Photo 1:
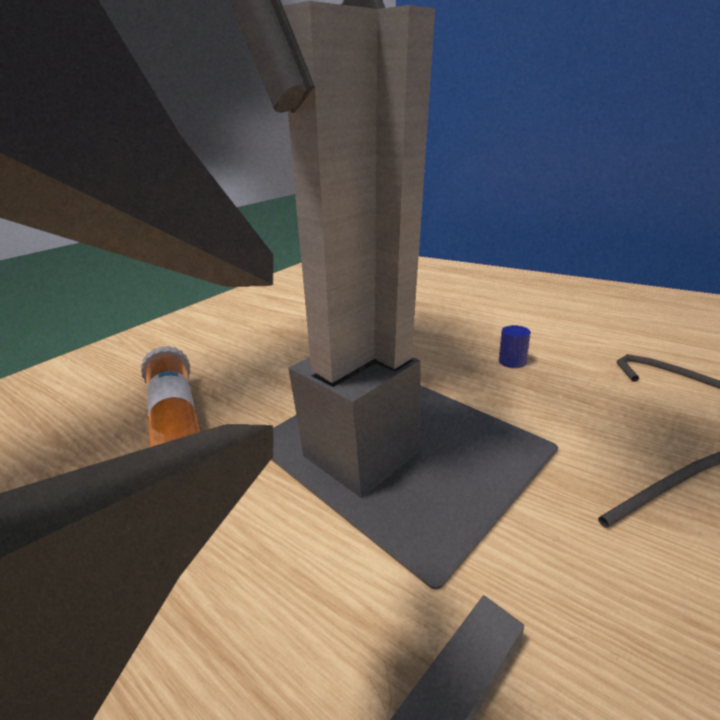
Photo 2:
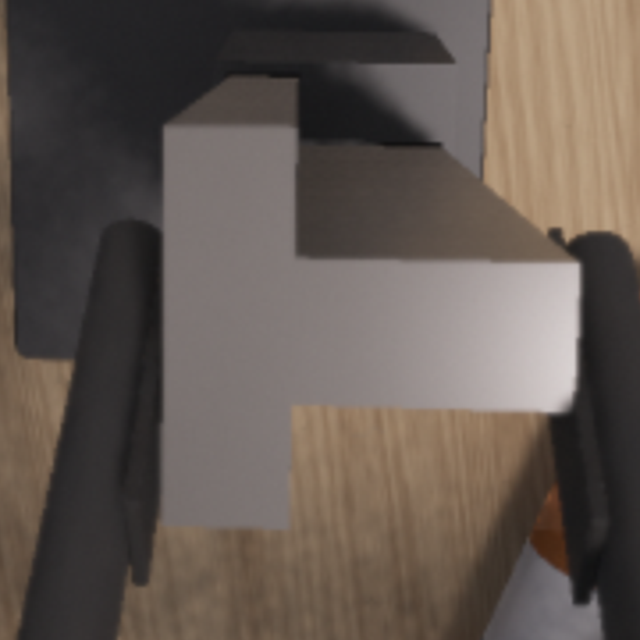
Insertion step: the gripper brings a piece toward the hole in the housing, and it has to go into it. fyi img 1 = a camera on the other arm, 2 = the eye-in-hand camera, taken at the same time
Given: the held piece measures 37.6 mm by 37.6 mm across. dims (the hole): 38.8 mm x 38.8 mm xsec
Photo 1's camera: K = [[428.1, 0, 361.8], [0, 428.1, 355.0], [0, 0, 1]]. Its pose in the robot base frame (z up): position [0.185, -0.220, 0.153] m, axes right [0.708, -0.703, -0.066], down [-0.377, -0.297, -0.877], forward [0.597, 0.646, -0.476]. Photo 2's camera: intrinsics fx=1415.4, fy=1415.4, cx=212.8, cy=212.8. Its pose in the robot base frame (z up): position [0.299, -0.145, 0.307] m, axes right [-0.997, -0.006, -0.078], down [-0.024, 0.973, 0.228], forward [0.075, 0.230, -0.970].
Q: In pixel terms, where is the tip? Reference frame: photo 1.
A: (353, 358)

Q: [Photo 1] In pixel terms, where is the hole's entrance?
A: (353, 363)

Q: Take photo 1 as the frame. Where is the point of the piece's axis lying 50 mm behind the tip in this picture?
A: (350, 250)

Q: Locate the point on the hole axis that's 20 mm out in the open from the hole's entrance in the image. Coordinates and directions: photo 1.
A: (350, 323)

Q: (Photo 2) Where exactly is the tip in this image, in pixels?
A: (334, 184)

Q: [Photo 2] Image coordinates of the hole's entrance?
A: (332, 181)

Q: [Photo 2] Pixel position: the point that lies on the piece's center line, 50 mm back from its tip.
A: (343, 223)

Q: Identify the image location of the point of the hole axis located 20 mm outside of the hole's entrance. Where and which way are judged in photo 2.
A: (332, 206)

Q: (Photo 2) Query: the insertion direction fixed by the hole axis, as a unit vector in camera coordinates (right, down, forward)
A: [0.08, -0.23, 0.97]

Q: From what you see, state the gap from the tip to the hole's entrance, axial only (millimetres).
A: 3.1 mm

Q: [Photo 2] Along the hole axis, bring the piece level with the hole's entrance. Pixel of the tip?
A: (334, 180)

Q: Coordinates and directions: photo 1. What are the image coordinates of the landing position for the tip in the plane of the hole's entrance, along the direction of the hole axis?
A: (353, 364)

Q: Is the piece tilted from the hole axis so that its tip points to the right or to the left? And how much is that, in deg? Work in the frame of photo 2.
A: left, 1°

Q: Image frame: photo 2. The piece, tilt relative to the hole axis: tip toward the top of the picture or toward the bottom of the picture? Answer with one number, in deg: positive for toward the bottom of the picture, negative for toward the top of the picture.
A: 6

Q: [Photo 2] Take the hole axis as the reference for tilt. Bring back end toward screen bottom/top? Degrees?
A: Toward screen bottom, 6°

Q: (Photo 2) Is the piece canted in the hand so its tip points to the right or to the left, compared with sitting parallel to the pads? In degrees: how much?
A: left, 2°

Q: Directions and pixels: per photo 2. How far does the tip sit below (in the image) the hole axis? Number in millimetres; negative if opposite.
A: -0.1

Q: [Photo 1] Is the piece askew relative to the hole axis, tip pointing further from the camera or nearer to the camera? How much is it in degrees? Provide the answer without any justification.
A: further, 5°
